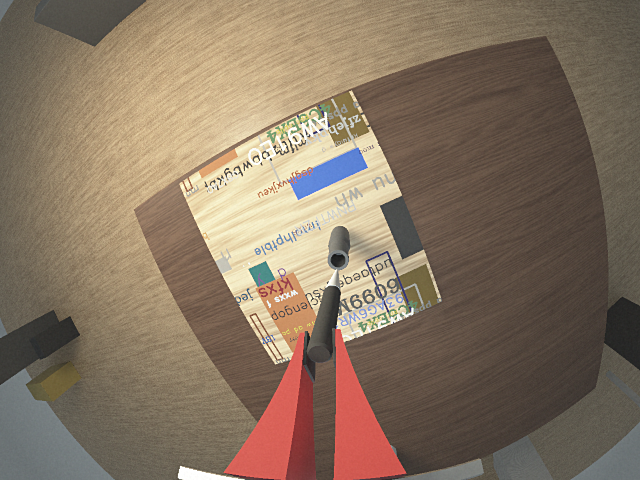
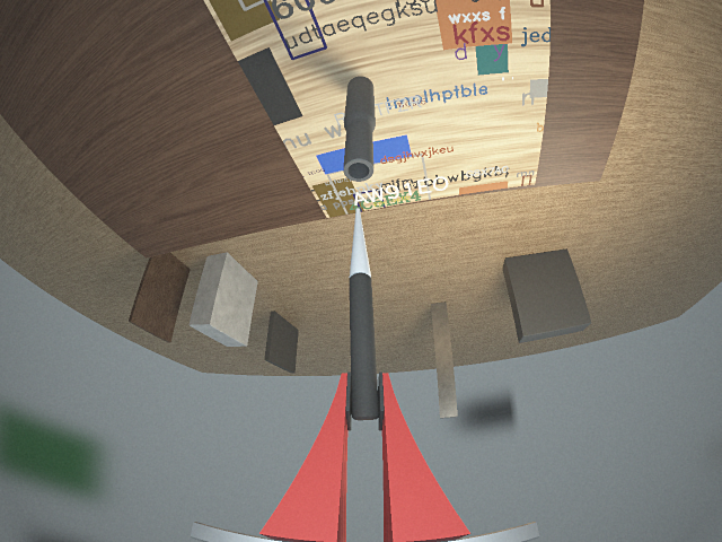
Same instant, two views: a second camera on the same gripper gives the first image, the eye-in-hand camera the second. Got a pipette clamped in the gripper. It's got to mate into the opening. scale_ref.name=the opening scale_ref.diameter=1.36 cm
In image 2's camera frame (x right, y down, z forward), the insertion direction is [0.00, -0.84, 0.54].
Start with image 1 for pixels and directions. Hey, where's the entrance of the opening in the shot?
(338, 260)
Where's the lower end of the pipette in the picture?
(337, 270)
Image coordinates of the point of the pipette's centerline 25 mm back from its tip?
(334, 281)
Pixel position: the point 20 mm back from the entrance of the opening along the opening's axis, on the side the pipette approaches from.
(337, 266)
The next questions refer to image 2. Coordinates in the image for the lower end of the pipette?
(357, 209)
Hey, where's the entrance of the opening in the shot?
(358, 170)
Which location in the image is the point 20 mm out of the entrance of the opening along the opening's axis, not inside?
(358, 192)
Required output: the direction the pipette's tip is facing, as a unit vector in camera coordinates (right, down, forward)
[-0.04, -0.84, 0.54]
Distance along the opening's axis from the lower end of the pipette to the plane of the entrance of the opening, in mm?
32.5 mm
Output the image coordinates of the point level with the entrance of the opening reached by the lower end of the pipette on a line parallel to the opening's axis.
(358, 171)
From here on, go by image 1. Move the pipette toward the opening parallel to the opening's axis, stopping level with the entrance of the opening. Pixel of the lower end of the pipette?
(337, 259)
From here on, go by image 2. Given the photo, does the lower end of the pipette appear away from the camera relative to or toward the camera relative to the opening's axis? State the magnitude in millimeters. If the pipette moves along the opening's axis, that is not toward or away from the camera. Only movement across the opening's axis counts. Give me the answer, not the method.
Away, 0.8 mm
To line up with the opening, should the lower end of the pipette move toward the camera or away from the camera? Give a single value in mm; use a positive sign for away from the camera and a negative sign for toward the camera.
-0.8
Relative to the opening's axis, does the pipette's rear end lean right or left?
Right
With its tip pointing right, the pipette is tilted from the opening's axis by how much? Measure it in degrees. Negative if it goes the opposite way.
-2
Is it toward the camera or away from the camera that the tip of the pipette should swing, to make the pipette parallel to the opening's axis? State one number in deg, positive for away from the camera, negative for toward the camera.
0
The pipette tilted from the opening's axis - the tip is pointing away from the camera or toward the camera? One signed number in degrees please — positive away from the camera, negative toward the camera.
0
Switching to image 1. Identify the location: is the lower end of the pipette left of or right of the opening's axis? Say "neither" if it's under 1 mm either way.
neither
